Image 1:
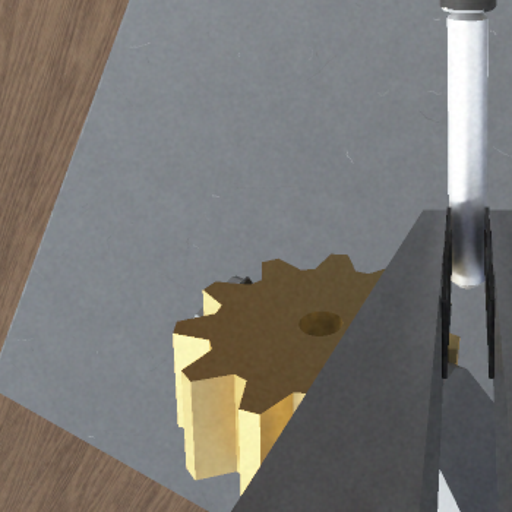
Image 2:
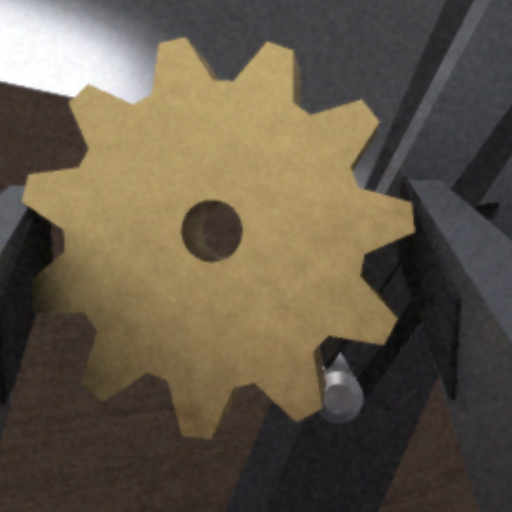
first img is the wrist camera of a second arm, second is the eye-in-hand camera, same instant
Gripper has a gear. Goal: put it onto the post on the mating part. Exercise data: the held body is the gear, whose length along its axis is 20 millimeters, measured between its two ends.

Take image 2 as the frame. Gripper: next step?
Swing the gear's back end 5° right, pivoting on its leading end. Move the gear 16 mm right and 24 mm down in the image. Then push it straight on.
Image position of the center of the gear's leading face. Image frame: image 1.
x=320, y=323
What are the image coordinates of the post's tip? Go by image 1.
x=468, y=283
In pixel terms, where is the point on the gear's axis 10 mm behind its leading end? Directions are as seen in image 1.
x=320, y=368
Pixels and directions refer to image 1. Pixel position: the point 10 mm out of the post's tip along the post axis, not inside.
x=468, y=328
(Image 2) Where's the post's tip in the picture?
x=338, y=399
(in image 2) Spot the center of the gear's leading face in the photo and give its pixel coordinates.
x=229, y=230
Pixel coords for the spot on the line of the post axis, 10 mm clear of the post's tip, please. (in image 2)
x=344, y=411
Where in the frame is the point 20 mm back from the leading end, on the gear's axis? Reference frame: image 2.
x=212, y=230
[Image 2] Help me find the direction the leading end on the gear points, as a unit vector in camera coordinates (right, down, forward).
[0.13, 0.16, 0.98]
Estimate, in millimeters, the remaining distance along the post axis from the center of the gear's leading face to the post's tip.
3 mm
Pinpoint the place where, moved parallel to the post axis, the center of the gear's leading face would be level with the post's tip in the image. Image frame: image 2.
x=230, y=230
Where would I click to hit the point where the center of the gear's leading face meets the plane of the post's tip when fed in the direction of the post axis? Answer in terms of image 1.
x=320, y=310
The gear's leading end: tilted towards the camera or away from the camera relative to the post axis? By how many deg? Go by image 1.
towards, 3°
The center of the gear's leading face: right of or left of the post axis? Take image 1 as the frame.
left
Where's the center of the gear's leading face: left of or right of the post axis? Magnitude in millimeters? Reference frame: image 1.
left, 28 mm
